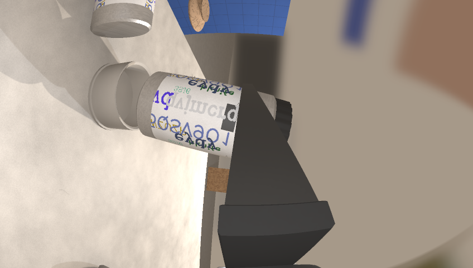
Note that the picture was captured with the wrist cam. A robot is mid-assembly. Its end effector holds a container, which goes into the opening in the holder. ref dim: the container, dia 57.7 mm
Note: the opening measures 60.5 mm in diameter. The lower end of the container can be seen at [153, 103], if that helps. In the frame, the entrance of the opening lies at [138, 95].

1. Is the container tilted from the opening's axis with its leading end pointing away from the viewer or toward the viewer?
Toward
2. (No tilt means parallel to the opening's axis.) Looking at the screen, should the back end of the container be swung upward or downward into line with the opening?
upward
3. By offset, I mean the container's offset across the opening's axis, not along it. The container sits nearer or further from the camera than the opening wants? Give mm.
Nearer, 6.5 mm.
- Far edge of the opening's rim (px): [154, 96]
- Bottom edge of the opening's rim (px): [138, 126]
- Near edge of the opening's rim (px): [117, 95]
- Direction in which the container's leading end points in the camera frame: [-0.97, -0.24, -0.03]
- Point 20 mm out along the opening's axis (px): [154, 95]
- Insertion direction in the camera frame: [-0.99, -0.08, 0.08]
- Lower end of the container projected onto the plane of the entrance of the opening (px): [134, 103]
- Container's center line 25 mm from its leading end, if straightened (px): [178, 104]
